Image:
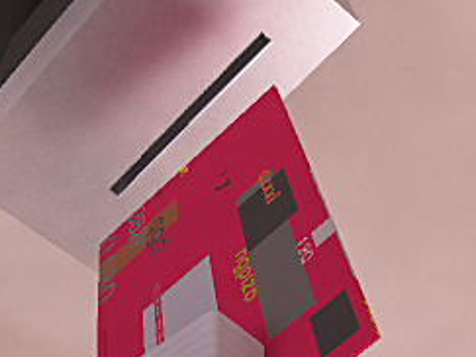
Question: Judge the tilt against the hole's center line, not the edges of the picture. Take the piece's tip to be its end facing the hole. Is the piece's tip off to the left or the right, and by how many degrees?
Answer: The left, 4°
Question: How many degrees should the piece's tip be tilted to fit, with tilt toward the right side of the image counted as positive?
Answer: 4°
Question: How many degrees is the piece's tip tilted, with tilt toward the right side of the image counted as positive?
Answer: -4°
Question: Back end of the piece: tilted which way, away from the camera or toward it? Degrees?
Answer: Toward the camera, 4°
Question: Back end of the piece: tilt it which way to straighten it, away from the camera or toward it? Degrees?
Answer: Away from the camera, 4°
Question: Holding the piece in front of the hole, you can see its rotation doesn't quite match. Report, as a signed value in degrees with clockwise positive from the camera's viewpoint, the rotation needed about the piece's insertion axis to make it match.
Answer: -5 degrees
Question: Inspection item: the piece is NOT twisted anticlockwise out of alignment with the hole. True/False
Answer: True
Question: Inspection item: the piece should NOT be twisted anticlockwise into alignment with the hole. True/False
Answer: False
